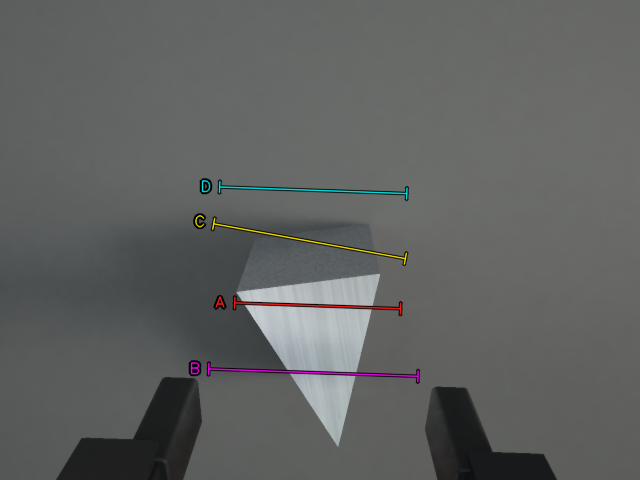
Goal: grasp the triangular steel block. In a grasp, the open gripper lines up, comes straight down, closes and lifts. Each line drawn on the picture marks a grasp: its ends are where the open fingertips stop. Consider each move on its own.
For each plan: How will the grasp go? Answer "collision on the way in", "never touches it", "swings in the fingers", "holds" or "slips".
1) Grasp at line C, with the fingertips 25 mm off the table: slips
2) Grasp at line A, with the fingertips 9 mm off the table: holds
